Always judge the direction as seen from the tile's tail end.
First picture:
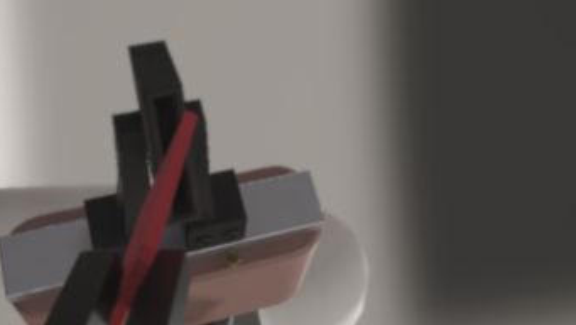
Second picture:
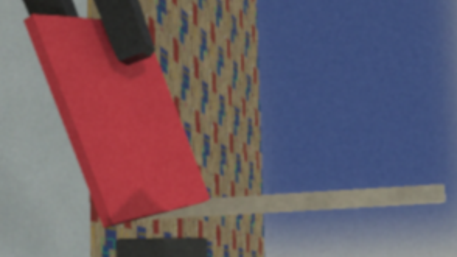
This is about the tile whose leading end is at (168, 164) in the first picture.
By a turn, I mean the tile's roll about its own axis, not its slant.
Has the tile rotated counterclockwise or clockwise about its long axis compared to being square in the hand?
Clockwise

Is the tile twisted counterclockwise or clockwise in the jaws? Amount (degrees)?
Clockwise, 27°
